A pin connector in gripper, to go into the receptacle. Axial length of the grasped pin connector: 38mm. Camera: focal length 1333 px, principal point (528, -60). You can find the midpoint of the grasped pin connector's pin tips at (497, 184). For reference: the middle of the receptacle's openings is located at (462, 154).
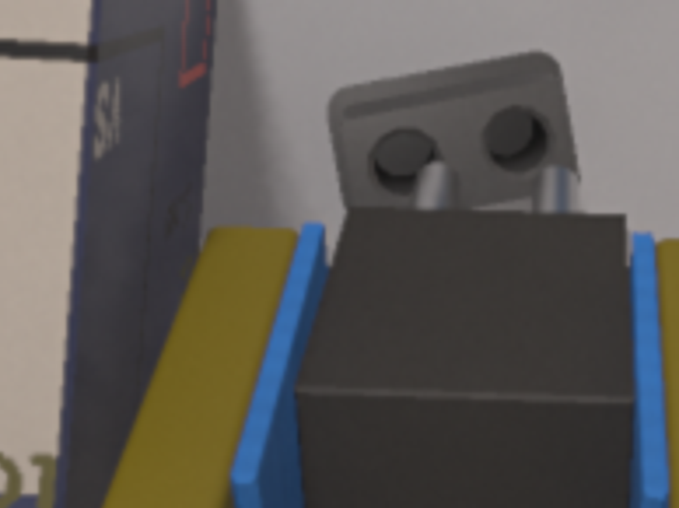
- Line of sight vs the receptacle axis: 8.8°

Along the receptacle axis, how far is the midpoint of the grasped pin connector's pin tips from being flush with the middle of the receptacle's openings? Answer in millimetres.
Hard to tell when looking along the axis: about 0 to 12 mm. A look from the side would settle it.
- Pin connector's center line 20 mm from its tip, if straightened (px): (519, 221)
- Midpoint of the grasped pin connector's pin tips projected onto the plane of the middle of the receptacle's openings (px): (493, 177)

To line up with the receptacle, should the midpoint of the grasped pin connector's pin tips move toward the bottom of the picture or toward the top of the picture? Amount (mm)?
Up, 2.5 mm

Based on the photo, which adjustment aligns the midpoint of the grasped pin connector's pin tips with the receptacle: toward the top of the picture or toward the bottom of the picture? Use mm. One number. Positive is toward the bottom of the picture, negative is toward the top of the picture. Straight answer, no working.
-2.5

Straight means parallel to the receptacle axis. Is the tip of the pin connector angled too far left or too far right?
Too far right

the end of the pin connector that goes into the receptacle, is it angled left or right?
right

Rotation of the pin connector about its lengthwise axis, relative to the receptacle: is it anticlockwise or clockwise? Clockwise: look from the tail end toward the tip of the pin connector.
Clockwise

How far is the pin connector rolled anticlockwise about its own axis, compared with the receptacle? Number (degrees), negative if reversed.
-9.6

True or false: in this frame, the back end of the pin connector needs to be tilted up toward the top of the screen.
True

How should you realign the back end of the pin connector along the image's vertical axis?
Tilt it up
